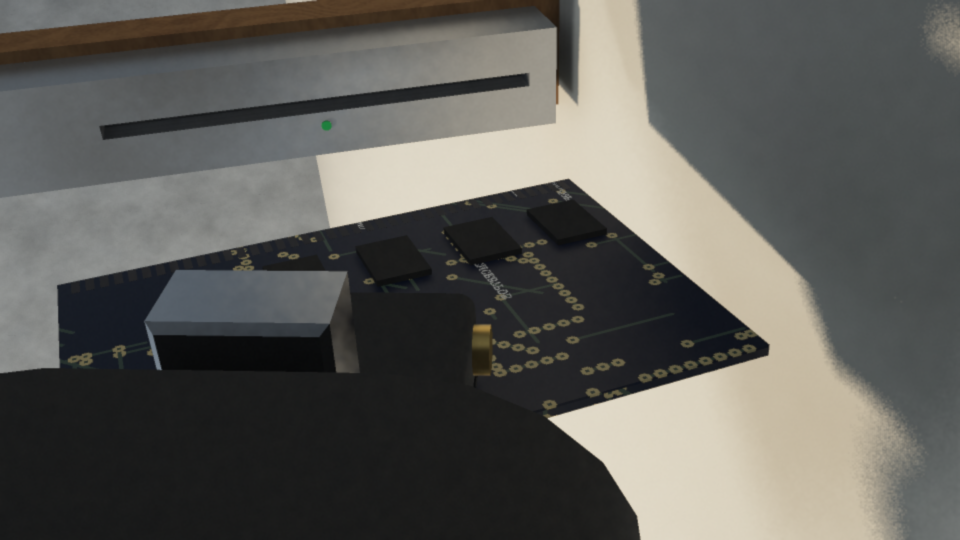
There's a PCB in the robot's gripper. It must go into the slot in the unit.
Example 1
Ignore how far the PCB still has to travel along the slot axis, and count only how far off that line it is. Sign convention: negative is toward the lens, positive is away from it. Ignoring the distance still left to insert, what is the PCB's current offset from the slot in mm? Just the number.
2
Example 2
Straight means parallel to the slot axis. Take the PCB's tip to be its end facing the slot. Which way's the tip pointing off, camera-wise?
Away from the camera.
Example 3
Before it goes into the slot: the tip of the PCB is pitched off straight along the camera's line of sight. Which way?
Away from the lens
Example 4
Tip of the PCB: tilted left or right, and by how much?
Left by 7.5°
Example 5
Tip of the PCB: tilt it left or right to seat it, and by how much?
Right by 7.5°
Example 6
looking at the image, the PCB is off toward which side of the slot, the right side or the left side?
the left side
